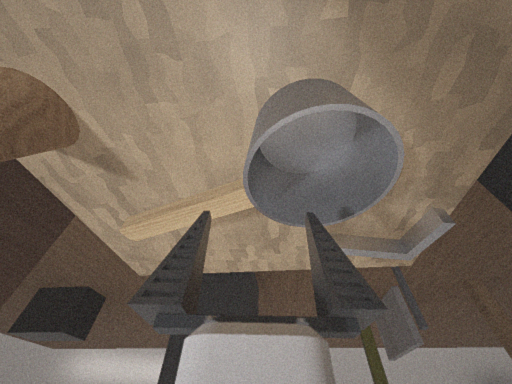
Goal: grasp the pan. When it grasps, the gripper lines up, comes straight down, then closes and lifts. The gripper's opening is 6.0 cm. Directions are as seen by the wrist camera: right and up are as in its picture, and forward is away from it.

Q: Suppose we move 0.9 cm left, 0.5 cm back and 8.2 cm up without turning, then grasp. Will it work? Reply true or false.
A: false
